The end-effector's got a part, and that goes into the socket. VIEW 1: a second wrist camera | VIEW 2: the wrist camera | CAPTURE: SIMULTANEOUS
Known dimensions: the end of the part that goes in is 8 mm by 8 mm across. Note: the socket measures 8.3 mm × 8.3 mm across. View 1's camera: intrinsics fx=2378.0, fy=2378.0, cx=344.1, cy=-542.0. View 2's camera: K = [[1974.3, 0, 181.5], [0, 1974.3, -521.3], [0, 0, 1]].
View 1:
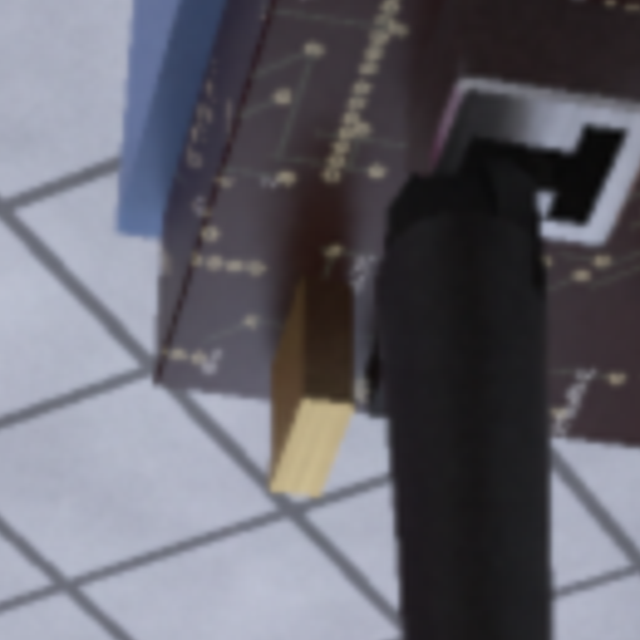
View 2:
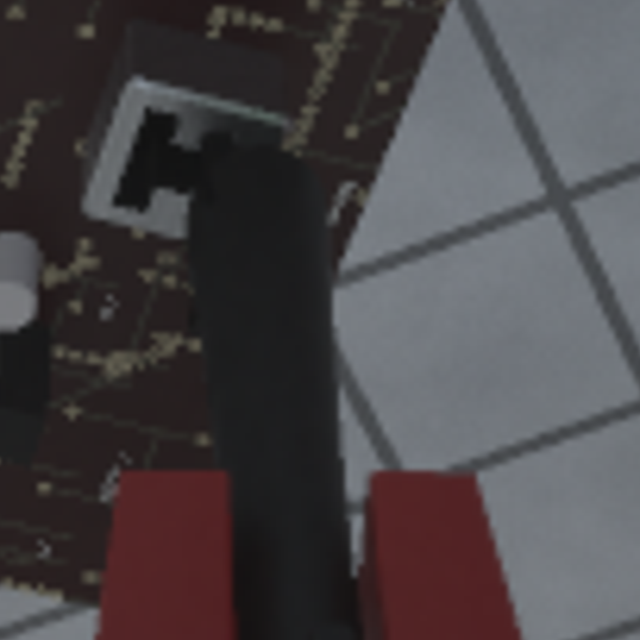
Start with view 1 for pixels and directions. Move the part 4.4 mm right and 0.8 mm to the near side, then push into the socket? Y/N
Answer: No. Turn the part 11.9 degrees clockwise, as seen from its back end. Then make that move, and slide it straight in.
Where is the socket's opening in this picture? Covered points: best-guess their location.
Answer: (535, 168)
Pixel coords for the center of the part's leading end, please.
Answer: (457, 187)
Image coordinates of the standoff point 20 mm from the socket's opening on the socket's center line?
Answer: (569, 504)
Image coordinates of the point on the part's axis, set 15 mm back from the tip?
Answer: (468, 434)
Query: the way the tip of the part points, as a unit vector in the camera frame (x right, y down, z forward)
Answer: [0.00, -0.57, 0.82]
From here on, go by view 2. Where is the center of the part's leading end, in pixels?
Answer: (250, 162)
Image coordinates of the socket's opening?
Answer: (186, 171)
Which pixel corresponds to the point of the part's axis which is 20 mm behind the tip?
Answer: (271, 381)
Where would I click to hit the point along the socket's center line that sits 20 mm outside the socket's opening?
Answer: (190, 395)
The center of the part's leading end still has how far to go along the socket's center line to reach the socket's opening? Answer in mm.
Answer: 0.2 mm
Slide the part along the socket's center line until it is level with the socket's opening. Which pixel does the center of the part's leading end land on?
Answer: (250, 160)
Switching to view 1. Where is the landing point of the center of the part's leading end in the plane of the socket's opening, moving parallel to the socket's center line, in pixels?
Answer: (457, 184)
